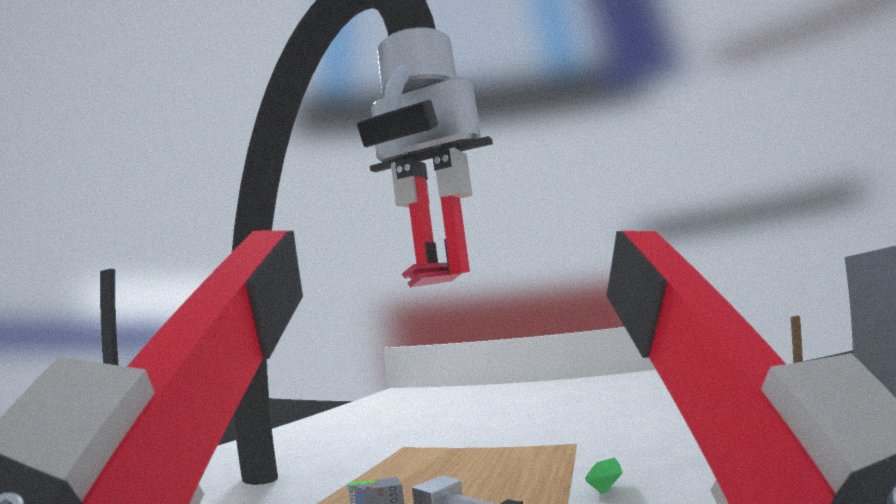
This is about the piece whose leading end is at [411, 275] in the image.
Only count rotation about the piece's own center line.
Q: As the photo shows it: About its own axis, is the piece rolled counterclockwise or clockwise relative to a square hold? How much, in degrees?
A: counterclockwise, 28°
